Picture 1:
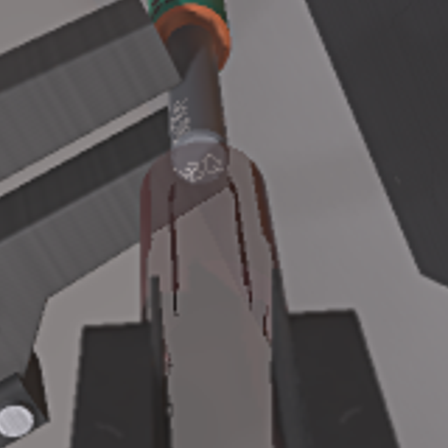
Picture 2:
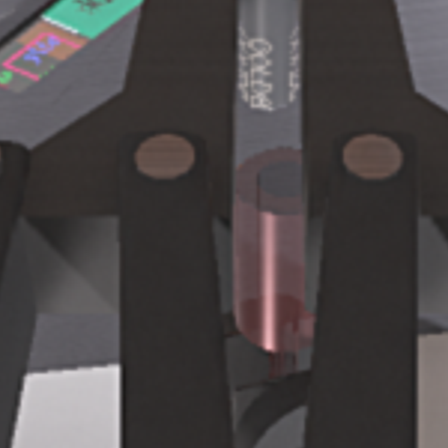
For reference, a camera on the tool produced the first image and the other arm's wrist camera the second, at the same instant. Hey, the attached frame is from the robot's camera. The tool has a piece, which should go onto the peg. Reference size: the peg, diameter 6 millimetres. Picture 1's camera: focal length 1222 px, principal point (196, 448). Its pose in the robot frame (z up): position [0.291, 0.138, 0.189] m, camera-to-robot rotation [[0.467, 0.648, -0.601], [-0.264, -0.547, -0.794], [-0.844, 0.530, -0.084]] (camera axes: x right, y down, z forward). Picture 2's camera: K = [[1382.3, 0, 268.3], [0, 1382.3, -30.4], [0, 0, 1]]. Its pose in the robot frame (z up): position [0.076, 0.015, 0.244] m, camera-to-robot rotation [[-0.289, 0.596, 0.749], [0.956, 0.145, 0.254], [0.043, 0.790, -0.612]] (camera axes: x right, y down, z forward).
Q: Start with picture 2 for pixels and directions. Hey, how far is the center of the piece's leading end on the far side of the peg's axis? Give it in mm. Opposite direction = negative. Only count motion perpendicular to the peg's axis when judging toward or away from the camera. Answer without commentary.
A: 0.6
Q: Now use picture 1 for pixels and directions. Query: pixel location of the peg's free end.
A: (200, 158)
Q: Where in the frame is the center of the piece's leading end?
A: (203, 199)
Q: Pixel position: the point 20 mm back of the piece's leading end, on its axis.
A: (214, 317)
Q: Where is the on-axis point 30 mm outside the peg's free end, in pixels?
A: (216, 322)
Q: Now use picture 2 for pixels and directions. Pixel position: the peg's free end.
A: (268, 94)
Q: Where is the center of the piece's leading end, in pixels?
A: (285, 178)
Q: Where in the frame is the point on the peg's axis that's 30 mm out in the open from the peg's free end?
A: (268, 298)
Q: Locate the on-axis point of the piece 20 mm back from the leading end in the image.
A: (284, 308)
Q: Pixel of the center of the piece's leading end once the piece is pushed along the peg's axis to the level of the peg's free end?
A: (285, 92)
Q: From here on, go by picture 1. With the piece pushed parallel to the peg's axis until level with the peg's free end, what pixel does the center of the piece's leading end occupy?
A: (197, 141)
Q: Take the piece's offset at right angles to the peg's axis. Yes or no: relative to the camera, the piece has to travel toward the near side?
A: No
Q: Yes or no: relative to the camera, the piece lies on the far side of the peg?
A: No
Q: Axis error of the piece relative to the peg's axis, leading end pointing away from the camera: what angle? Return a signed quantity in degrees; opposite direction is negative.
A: 0
